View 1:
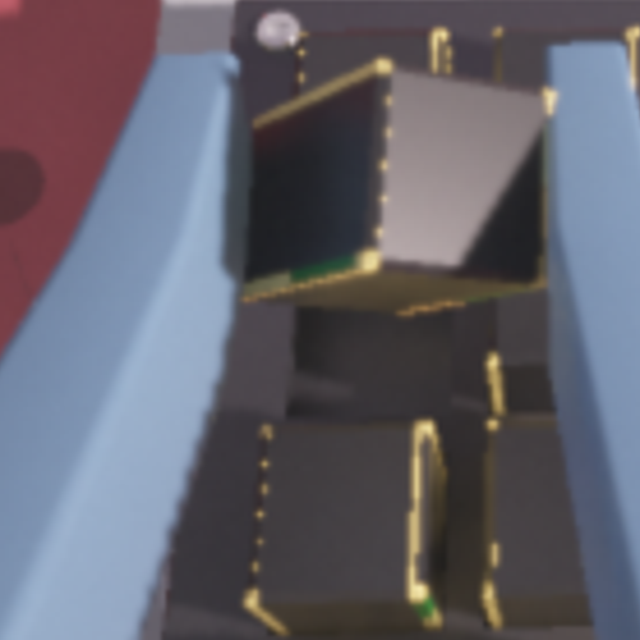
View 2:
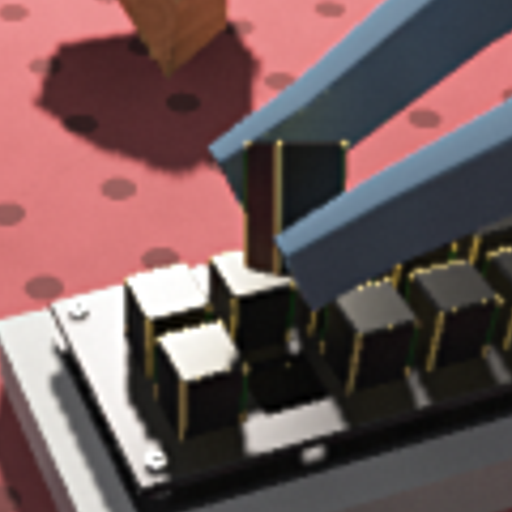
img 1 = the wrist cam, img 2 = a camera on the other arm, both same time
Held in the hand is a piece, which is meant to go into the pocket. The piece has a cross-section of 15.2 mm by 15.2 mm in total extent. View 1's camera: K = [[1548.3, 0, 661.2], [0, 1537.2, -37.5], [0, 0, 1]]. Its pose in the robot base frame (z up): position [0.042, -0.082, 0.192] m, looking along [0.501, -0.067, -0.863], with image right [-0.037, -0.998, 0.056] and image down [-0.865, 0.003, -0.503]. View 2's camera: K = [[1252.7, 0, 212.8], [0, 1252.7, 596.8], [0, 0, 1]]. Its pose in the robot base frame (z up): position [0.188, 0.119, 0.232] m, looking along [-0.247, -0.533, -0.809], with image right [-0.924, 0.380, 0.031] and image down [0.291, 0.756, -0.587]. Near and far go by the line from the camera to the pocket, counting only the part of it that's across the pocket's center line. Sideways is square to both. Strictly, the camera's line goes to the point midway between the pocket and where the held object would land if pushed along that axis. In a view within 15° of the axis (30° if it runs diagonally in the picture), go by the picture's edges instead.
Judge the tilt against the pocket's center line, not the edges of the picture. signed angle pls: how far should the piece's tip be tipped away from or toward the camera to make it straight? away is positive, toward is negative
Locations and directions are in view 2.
+33.7°
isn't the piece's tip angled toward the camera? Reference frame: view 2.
yes
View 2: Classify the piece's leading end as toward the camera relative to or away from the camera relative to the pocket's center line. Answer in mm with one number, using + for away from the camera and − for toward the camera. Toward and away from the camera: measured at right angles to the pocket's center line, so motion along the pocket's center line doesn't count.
-0.9
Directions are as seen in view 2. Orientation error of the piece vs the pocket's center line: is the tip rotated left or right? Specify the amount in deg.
right, 5.4 degrees
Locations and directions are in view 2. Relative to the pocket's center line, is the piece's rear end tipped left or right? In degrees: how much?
left, 5.4 degrees
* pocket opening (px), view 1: (372, 336)
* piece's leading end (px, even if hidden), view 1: (326, 219)
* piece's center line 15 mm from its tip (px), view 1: (405, 194)
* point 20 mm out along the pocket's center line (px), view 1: (349, 273)
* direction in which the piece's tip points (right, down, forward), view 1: [-0.58, 0.26, 0.77]
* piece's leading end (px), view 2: (293, 272)
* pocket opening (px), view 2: (283, 382)
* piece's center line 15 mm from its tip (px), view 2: (294, 195)
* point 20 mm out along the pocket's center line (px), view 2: (290, 314)
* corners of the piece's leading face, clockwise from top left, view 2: (249, 270), (307, 267), (338, 273), (278, 276)
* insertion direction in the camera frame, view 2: [-0.03, 0.59, 0.81]
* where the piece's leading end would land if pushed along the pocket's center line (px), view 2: (281, 385)
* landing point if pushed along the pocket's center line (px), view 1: (366, 329)
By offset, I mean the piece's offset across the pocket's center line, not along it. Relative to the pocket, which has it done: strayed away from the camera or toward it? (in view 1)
away
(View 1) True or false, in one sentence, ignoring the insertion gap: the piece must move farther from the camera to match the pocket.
False, it must not move farther from the camera.
